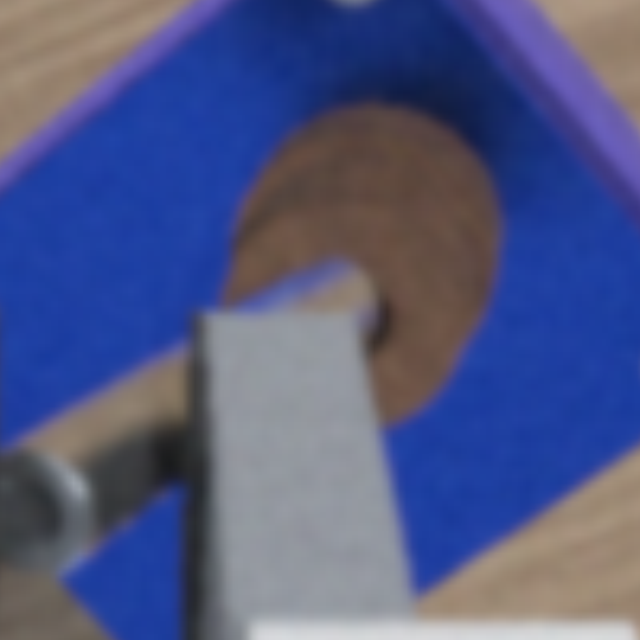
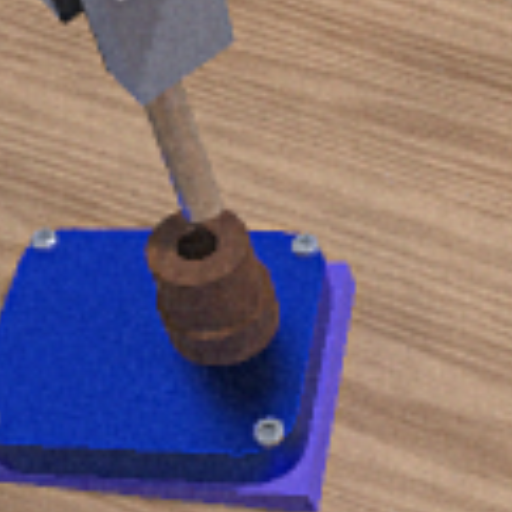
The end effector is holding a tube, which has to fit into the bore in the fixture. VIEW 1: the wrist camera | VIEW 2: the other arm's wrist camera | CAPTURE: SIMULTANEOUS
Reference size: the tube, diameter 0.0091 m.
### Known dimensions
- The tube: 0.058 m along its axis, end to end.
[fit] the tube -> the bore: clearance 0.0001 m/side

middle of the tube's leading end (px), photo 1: [331, 307]
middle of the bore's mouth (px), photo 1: [341, 322]
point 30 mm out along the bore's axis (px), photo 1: [293, 450]
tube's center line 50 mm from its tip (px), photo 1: [84, 476]
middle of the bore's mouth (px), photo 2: [196, 243]
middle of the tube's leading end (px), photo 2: [203, 209]
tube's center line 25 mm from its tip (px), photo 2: [167, 108]
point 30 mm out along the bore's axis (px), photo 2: [161, 144]
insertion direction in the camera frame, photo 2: [0.09, 0.52, 0.85]
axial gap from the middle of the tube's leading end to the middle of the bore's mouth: 8 mm
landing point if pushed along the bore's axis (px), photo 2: [211, 232]
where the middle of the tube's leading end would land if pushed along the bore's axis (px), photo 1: [341, 279]
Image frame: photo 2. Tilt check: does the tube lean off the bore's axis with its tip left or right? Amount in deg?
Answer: 0 deg
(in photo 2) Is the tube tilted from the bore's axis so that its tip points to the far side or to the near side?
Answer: near side
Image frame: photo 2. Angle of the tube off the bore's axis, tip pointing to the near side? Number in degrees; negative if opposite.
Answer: 14
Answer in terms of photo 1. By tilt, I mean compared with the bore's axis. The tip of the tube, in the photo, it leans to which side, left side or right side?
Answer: right
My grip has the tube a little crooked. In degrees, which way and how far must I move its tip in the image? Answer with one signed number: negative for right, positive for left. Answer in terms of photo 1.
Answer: 14°
